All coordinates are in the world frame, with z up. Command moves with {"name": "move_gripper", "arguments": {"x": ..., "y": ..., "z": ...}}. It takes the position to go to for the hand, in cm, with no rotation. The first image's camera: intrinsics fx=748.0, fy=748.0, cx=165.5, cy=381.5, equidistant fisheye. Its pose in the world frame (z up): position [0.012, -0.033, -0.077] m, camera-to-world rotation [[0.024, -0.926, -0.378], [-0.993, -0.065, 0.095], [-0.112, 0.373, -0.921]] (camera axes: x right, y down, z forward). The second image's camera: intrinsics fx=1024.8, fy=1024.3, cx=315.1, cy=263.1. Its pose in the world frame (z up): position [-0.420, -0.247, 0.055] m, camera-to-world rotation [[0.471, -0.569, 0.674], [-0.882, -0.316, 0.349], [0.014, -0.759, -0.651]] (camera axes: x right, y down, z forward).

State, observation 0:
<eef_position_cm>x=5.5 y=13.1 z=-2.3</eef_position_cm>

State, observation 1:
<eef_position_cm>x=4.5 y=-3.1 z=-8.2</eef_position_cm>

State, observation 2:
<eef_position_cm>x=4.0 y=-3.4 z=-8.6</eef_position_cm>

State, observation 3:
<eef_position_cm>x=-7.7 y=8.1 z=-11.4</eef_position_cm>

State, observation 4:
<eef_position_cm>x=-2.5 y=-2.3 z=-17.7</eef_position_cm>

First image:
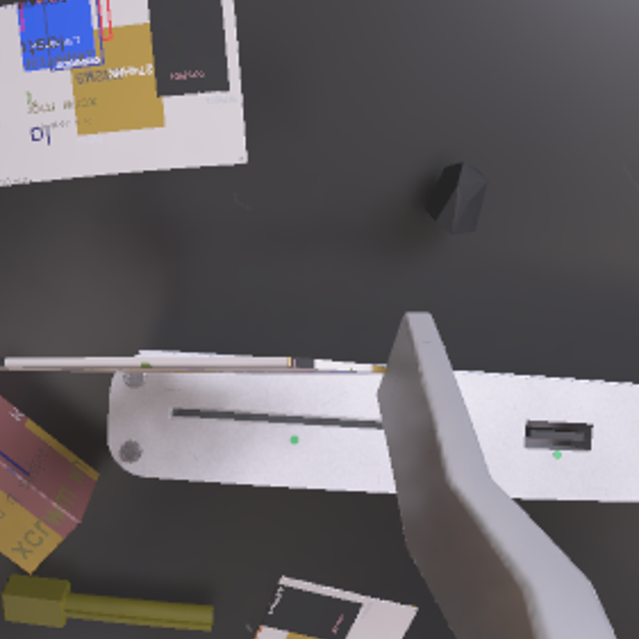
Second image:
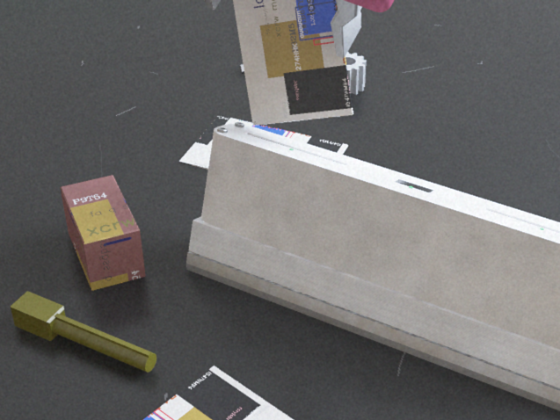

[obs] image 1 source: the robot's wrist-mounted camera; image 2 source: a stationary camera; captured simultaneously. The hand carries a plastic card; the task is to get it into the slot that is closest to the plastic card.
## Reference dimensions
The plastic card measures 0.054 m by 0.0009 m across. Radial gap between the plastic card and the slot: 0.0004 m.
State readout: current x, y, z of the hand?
x=-2.5 y=-2.3 z=-17.7
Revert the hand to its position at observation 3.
{"name": "move_gripper", "arguments": {"x": -7.7, "y": 8.1, "z": -11.4}}
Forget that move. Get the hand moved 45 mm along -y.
{"name": "move_gripper", "arguments": {"x": -2.5, "y": -6.8, "z": -17.7}}
